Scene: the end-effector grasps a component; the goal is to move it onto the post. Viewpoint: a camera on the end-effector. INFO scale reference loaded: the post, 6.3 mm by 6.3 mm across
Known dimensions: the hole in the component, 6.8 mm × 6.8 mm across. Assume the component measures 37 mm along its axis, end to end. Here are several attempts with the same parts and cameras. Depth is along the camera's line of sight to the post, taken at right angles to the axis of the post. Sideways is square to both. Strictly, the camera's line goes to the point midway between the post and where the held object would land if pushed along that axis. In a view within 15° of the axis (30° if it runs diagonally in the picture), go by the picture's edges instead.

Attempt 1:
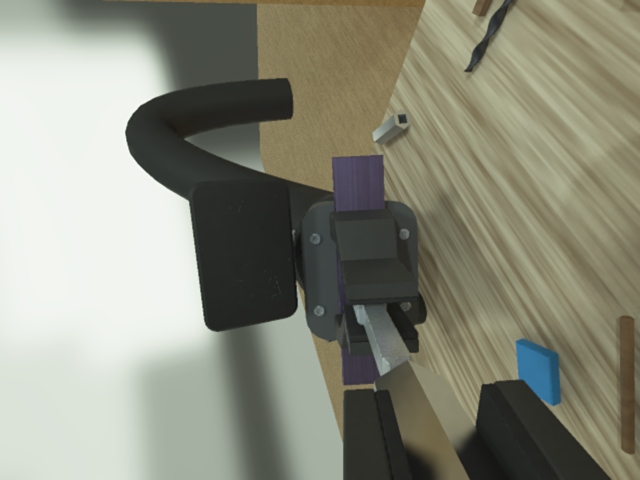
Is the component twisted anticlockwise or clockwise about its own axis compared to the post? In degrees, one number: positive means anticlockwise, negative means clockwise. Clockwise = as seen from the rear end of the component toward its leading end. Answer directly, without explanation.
0
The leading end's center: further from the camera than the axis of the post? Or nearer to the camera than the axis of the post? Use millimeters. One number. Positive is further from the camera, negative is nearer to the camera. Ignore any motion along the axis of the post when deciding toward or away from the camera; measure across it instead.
0.0
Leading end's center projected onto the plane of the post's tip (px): (398, 373)
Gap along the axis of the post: 7.3 mm

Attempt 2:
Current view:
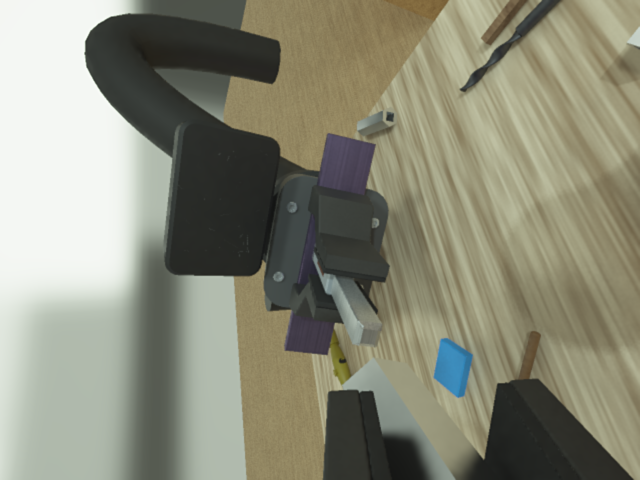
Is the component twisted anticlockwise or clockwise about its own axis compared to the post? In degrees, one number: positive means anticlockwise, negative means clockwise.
21
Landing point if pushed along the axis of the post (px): (355, 341)
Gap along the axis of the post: 16.6 mm

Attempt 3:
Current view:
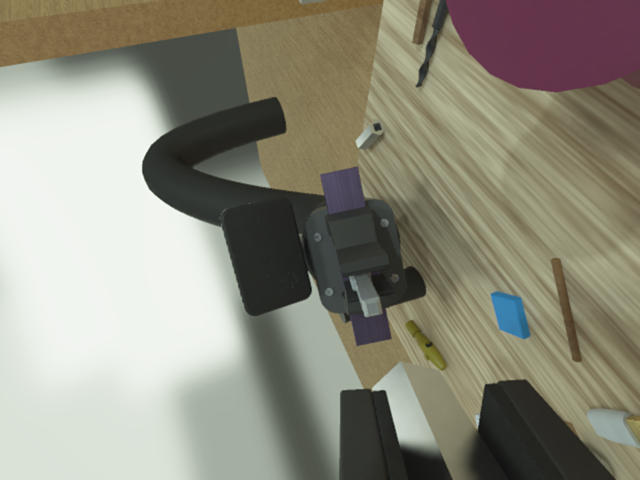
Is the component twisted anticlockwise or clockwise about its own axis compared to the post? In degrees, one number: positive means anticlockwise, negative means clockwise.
4
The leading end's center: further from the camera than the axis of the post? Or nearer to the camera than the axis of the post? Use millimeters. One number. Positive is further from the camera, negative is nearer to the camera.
-2.4
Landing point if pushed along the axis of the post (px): (371, 301)
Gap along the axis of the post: 52.3 mm

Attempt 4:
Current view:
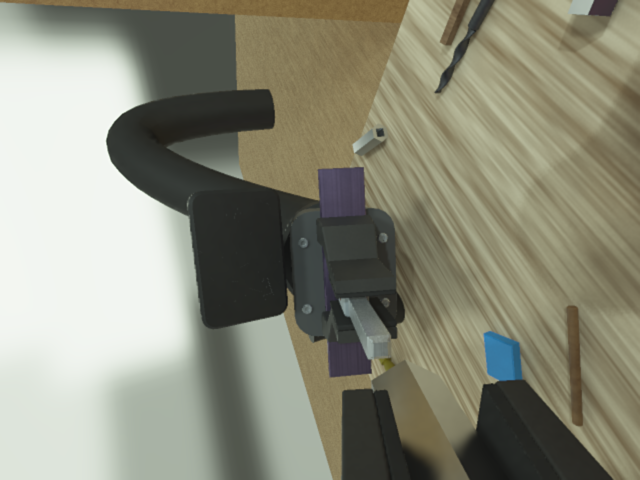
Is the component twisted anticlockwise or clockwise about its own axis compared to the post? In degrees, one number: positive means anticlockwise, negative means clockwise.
0
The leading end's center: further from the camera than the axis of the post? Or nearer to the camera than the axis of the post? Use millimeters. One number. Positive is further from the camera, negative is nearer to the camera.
-2.0
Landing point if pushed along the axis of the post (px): (377, 342)
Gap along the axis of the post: 22.3 mm

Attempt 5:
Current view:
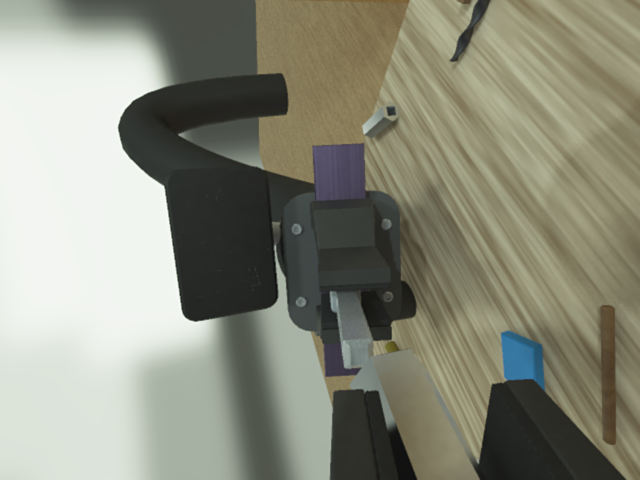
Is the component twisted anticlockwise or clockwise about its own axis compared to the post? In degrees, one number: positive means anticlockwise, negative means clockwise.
-28
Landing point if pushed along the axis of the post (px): (380, 354)
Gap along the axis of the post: 7.4 mm

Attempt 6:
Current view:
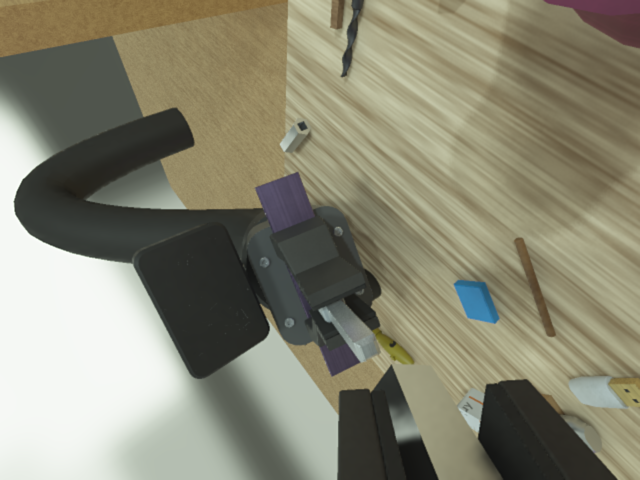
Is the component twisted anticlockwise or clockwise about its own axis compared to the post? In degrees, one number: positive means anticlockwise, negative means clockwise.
6
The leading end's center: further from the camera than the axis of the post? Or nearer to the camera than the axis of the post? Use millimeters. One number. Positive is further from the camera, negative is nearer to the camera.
-4.4
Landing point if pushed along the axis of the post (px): (360, 338)
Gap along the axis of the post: 26.3 mm

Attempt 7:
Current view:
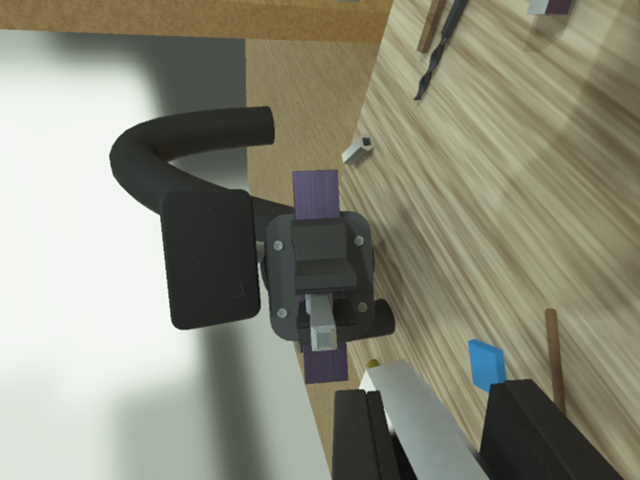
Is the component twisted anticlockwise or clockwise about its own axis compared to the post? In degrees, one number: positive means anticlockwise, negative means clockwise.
-21
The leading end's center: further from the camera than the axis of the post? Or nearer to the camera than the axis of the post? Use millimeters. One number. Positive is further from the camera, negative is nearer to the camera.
5.2
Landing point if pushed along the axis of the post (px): (368, 347)
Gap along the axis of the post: 21.2 mm

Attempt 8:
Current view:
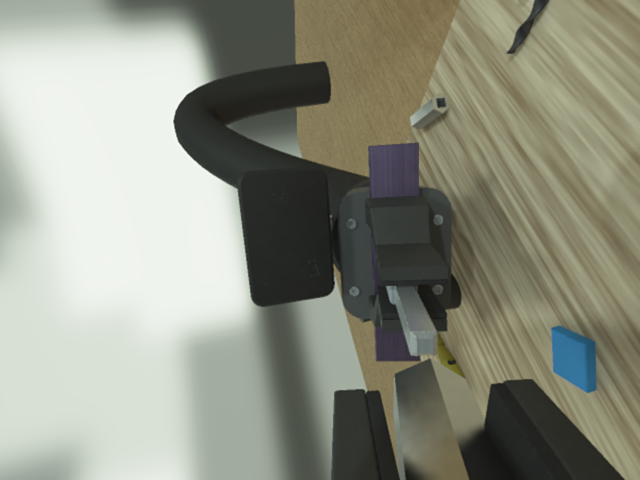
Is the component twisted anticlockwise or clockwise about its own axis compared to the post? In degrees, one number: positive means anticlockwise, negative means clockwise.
-3
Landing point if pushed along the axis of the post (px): (413, 347)
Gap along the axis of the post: 16.5 mm
